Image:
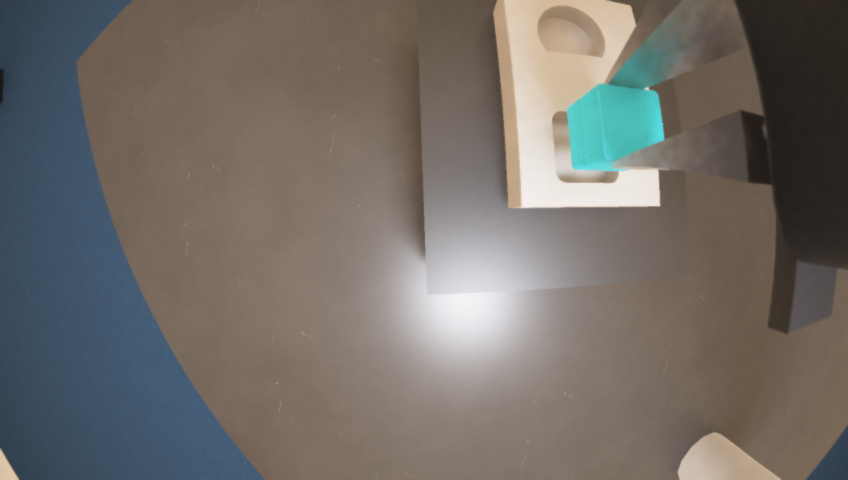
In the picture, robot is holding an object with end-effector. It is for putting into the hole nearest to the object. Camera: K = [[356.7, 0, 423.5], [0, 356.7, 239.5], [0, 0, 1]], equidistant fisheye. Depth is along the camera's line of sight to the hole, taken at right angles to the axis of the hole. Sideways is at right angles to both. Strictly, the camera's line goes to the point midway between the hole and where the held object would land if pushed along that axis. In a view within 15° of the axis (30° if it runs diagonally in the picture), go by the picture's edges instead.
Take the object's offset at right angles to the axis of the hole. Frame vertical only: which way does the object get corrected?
Toward the bottom

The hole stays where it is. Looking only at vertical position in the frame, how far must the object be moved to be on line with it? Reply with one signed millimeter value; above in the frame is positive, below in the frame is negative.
-1.3 mm

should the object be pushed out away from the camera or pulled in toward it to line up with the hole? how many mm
pushed out away from the camera, 1.1 mm
